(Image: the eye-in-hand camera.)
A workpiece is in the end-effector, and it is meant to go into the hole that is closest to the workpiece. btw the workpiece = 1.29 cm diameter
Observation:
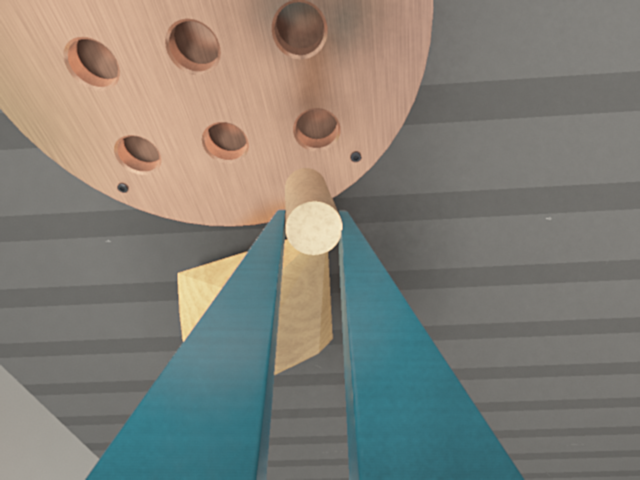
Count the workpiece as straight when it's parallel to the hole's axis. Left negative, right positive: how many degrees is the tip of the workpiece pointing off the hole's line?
-4°

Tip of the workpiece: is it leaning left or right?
Left.

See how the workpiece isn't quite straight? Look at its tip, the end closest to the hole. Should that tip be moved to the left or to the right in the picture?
Right

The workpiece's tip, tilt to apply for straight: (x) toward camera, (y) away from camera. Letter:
x

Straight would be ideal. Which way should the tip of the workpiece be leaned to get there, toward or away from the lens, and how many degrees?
Toward the lens, 22°

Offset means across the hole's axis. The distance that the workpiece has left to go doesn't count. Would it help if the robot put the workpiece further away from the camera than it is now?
No

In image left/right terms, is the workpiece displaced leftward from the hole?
Yes

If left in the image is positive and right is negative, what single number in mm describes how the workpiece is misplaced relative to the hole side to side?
+3 mm
